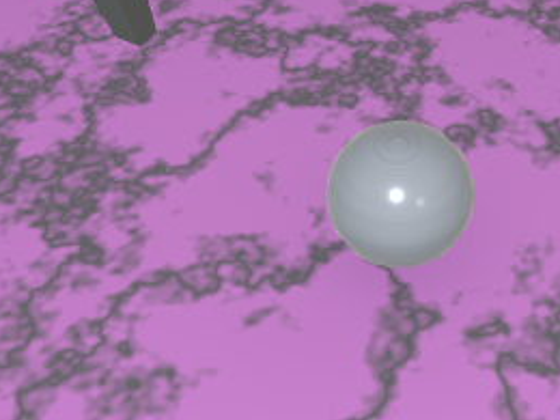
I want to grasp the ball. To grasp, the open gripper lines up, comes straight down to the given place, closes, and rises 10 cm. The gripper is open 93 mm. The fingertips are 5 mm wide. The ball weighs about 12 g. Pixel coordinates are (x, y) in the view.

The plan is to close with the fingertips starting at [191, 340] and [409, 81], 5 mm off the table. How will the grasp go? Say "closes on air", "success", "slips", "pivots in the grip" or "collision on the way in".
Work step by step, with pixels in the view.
Way in: clear.
Between the pads: nothing. They close 5 mm to the side of it.
Answer: closes on air
